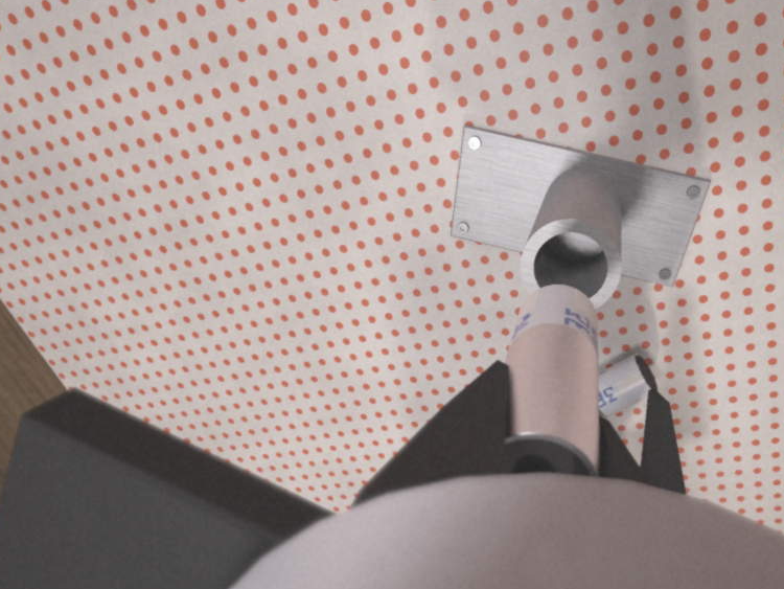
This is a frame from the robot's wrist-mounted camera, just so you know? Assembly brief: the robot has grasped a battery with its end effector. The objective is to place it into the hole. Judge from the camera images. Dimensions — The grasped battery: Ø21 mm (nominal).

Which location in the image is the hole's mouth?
(570, 269)
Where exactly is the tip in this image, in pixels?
(557, 322)
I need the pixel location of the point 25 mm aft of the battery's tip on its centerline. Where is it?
(551, 364)
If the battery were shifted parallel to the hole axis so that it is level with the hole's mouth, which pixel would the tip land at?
(568, 265)
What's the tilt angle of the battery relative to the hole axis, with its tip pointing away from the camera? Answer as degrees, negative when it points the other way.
4
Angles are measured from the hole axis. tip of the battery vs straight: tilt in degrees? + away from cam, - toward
+4°
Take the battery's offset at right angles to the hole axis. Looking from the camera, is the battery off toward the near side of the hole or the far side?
Near side
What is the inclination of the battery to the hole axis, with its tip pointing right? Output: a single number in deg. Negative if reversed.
-1
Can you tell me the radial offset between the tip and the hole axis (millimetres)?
1.1
